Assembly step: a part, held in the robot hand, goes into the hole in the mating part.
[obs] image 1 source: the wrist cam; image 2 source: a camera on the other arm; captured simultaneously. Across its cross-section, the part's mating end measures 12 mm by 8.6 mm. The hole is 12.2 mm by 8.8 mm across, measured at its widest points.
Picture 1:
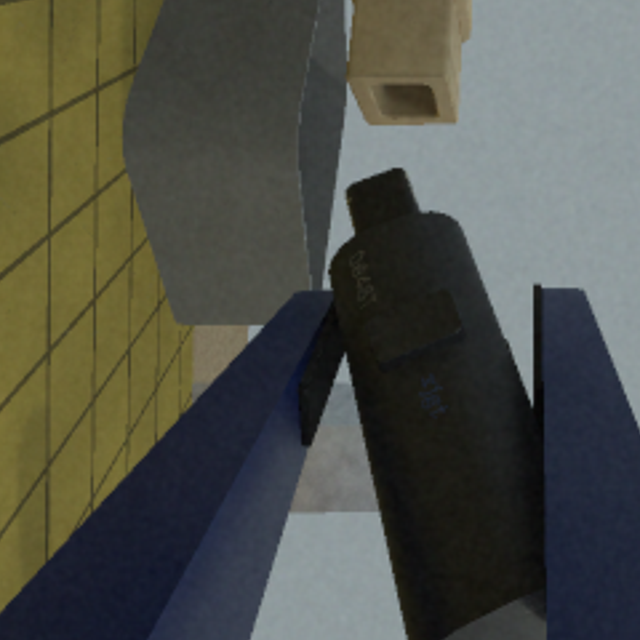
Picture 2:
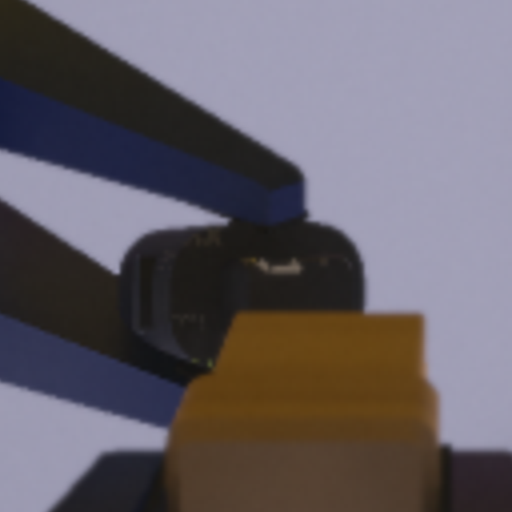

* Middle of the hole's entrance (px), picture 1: x=405, y=102
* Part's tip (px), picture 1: x=383, y=202
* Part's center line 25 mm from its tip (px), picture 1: x=431, y=361
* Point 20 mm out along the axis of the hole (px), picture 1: x=395, y=235
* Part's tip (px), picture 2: x=301, y=298
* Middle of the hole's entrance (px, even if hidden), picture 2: x=331, y=382
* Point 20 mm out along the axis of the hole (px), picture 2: x=349, y=295
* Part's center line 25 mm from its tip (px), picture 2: x=247, y=292
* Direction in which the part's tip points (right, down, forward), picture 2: [0.38, -0.16, -0.91]
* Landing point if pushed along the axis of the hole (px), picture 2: x=280, y=372
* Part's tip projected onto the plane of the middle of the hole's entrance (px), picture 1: x=393, y=88
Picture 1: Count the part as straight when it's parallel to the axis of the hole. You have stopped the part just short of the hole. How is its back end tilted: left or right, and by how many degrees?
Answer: Right, 16°
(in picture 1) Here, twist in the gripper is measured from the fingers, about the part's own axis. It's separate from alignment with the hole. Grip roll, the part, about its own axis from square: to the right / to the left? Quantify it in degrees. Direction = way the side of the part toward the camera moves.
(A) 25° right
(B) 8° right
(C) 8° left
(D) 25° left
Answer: C
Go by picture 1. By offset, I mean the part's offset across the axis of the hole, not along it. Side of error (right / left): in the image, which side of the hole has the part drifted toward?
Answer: Left
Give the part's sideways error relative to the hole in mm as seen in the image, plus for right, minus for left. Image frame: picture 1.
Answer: -1.9 mm
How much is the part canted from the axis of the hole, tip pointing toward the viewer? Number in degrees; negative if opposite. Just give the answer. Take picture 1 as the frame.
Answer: -27
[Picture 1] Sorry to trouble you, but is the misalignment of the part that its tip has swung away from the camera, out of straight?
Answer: Yes
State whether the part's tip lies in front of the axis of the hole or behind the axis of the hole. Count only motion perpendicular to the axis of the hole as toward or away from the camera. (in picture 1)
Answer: In front
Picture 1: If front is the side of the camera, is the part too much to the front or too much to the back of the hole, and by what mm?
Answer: Too much to the front, 4.6 mm.
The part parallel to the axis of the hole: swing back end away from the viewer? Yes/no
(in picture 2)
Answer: No
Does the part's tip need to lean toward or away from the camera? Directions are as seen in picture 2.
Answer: It needs to lean away from the camera.
